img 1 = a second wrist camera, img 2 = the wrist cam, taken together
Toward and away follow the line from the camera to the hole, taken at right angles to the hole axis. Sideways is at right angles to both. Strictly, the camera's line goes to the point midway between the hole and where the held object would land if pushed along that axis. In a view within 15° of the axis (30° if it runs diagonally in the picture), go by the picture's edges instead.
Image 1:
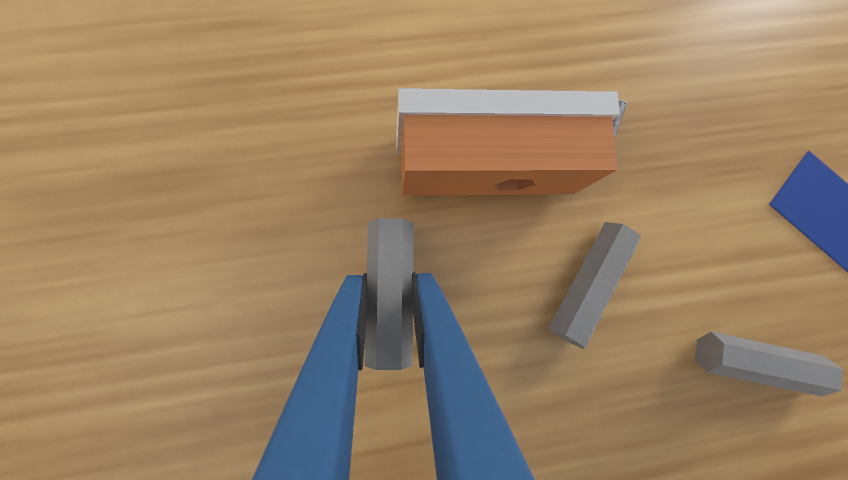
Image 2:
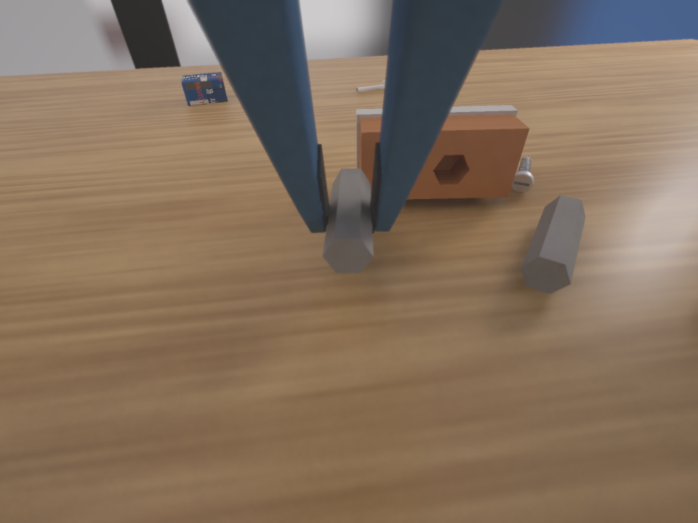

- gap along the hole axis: 12.0 mm
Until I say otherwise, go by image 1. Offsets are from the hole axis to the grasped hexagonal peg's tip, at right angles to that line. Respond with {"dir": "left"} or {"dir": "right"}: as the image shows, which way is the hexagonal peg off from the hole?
{"dir": "left"}
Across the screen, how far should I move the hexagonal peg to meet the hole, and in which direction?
39.8 mm to the right
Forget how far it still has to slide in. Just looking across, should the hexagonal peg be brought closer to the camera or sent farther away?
farther away
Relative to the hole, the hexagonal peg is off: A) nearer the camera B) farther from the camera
A
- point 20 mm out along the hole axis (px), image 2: (464, 194)
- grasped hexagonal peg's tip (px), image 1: (391, 222)
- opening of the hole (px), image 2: (451, 170)
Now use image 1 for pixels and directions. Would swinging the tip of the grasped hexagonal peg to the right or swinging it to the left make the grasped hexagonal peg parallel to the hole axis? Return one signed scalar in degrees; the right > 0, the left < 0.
-2
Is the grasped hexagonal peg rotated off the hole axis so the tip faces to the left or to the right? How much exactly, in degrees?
right, 2°
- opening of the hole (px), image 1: (514, 185)
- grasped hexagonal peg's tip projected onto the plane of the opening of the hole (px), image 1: (390, 185)
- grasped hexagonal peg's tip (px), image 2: (351, 183)
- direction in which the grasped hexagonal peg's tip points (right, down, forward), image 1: [0.01, -0.99, 0.14]
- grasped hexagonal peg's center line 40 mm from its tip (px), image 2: (348, 248)
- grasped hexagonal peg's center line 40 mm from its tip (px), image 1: (388, 353)
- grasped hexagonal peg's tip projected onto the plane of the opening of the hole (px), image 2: (350, 170)
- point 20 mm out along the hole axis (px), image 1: (517, 245)
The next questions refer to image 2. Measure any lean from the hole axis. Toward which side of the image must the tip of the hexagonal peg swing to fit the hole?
Left
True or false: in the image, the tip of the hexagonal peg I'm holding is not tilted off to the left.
True
